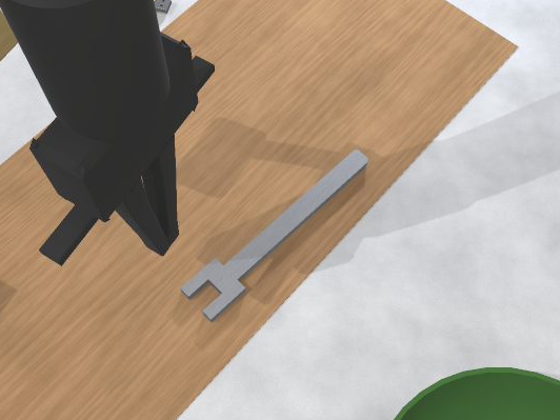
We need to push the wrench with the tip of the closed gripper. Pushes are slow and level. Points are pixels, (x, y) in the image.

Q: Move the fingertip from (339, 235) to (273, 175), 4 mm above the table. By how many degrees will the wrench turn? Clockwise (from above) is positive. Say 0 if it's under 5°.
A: -33
